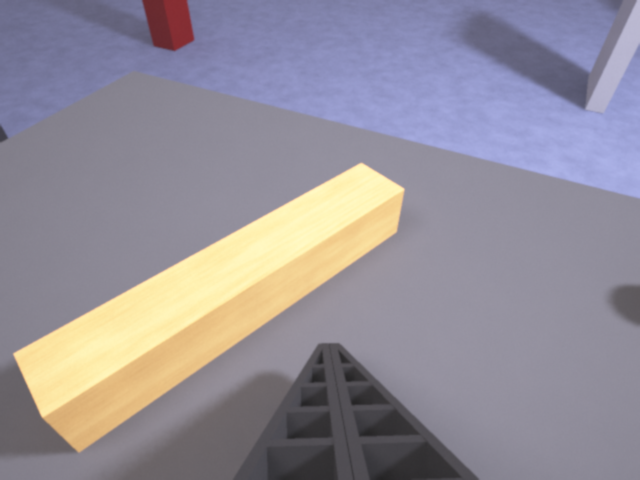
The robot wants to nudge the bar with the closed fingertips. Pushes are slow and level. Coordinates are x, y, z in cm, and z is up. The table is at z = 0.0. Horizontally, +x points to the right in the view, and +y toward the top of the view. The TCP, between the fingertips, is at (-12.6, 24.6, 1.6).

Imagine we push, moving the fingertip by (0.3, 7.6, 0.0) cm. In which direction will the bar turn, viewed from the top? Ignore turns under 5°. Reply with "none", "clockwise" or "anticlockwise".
anticlockwise

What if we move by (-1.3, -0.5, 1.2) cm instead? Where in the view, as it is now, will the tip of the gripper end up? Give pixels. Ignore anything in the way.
(293, 352)
